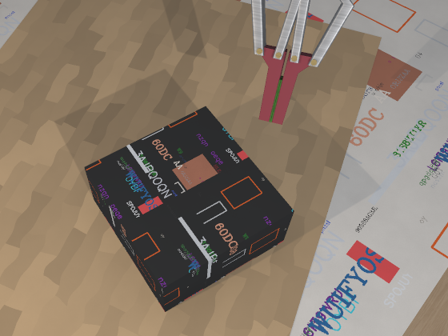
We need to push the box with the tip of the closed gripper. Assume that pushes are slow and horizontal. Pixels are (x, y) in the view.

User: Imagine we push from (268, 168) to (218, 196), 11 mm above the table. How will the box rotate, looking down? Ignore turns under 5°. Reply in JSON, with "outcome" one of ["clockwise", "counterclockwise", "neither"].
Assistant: {"outcome": "neither"}
